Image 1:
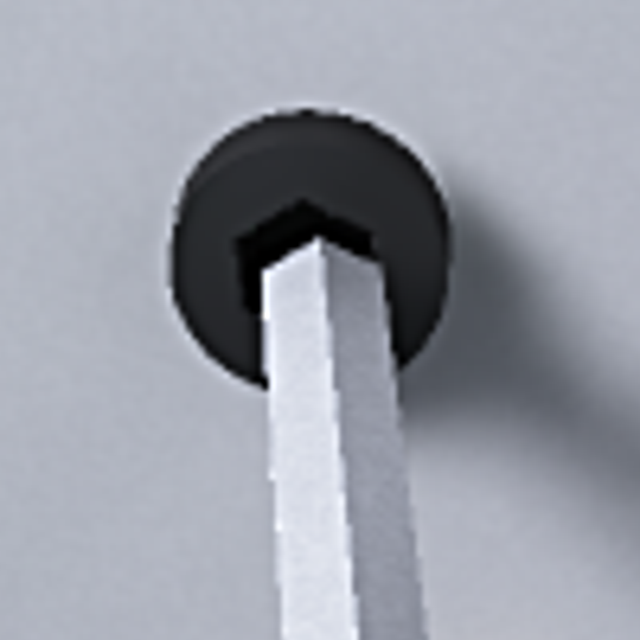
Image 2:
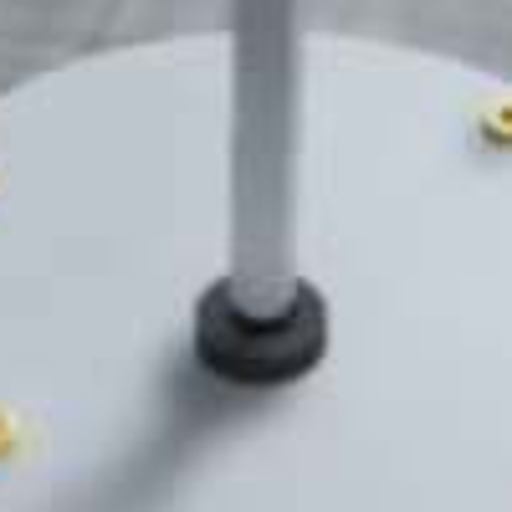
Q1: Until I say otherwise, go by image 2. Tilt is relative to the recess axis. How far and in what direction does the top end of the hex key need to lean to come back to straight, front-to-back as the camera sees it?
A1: 5° away from the camera
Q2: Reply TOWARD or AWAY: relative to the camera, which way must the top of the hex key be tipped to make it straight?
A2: AWAY
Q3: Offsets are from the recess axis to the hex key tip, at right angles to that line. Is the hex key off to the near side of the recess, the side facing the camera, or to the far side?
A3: near
